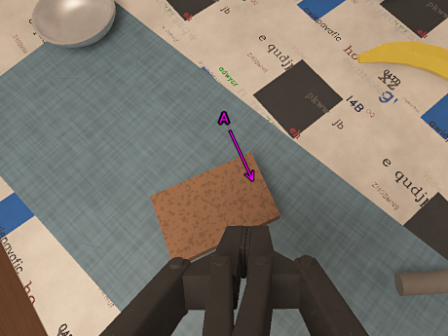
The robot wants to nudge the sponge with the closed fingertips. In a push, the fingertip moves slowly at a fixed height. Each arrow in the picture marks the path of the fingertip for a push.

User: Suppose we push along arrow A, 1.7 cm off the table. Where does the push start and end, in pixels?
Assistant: From (230, 131) to (252, 179)

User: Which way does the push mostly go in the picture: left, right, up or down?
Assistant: down

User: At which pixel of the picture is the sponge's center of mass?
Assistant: (217, 207)

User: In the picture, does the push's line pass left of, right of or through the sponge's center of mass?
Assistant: Right of it

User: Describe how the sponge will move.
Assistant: It slides, and turns clockwise by about 30° (seen from above).
